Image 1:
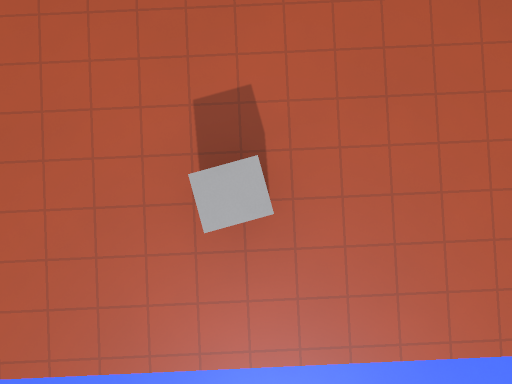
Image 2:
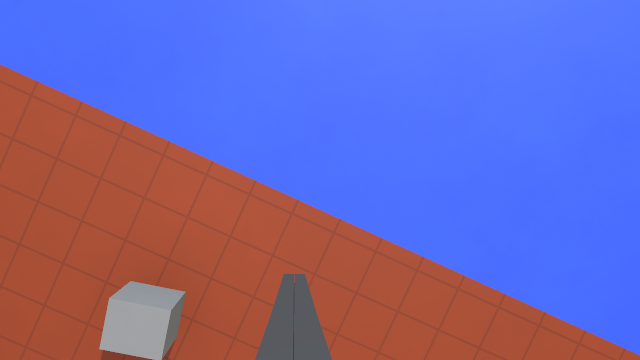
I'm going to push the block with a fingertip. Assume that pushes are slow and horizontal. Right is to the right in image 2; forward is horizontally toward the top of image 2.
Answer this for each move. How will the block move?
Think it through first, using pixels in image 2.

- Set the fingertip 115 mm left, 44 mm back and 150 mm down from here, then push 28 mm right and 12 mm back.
Center of mass: (145, 318)
Path: (86, 301) to (139, 322)
Looking along the push, its line passes 6 mm right of the center of mass.
Pushing on the right turns it counterclockwise.
Answer: It slides, and turns counterclockwise by about 40° (seen from above).
